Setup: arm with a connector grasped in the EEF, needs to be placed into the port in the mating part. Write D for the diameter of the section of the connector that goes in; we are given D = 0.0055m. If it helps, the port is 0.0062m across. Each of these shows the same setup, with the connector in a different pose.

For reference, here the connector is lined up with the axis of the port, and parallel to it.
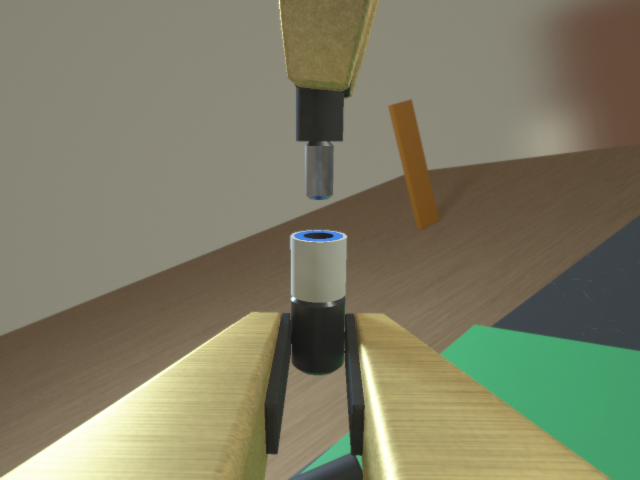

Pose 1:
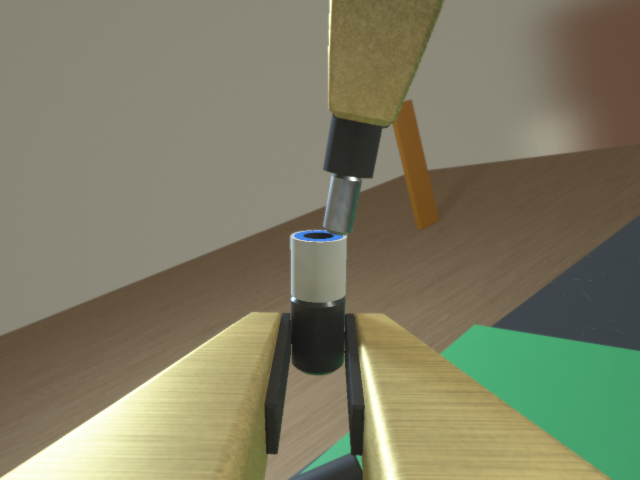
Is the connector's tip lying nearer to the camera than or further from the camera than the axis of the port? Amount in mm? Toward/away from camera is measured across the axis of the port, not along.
Nearer, 7.1 mm
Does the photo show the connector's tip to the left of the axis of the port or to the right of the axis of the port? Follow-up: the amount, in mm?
Right, 3.5 mm
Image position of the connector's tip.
(337, 232)
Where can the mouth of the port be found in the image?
(318, 235)

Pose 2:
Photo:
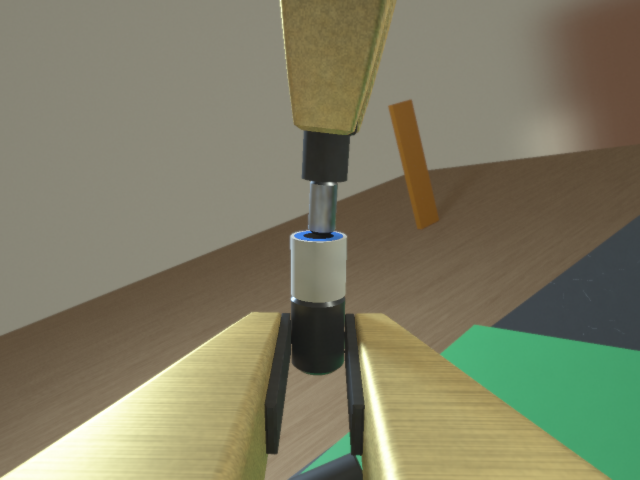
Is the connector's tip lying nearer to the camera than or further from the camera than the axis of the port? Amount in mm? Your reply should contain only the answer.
Further, 1.5 mm
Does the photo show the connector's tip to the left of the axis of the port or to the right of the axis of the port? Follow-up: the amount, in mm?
Right, 0.5 mm
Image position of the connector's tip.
(321, 232)
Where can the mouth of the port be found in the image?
(318, 235)

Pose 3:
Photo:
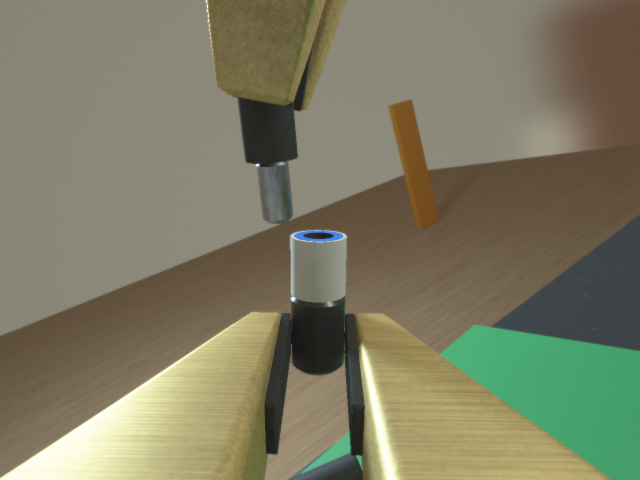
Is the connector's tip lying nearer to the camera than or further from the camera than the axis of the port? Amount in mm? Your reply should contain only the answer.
Nearer, 8.9 mm
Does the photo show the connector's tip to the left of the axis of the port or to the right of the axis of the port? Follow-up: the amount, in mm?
Left, 7.6 mm
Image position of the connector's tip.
(278, 220)
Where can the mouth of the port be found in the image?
(318, 235)

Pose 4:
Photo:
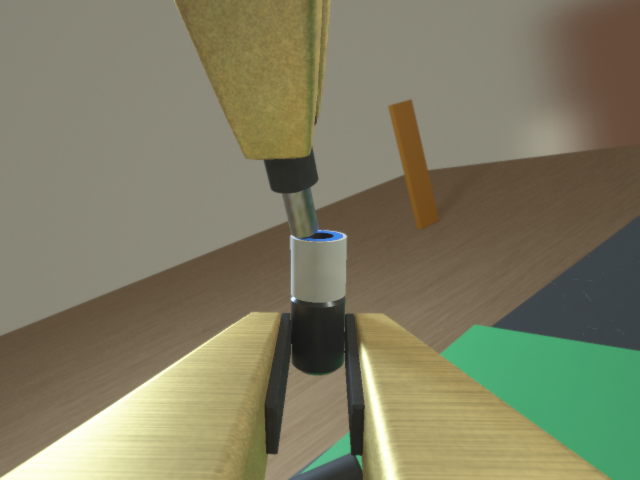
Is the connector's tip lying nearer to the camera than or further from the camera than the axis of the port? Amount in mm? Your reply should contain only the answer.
Nearer, 2.1 mm
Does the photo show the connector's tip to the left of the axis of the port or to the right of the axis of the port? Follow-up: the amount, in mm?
Left, 2.6 mm
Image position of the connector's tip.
(305, 234)
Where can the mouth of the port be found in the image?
(318, 235)

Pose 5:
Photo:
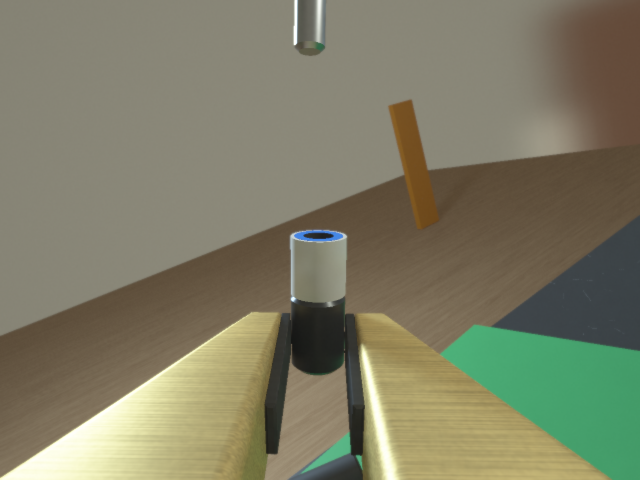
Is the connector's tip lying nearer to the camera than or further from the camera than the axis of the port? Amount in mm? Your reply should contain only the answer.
Nearer, 2.8 mm
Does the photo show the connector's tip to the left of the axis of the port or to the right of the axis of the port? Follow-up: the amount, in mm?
Left, 1.9 mm
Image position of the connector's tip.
(309, 51)
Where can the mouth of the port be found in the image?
(318, 235)

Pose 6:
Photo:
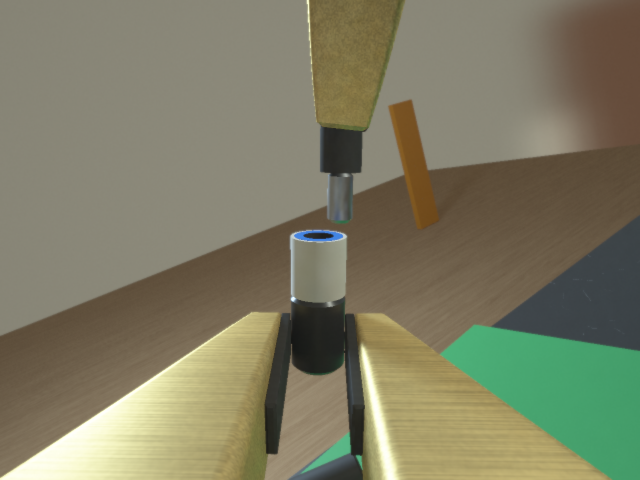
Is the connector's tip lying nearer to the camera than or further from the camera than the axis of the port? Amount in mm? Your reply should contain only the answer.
Further, 10.3 mm
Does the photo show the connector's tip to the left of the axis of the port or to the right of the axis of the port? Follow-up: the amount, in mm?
Right, 4.4 mm
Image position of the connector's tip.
(339, 221)
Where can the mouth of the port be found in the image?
(318, 235)
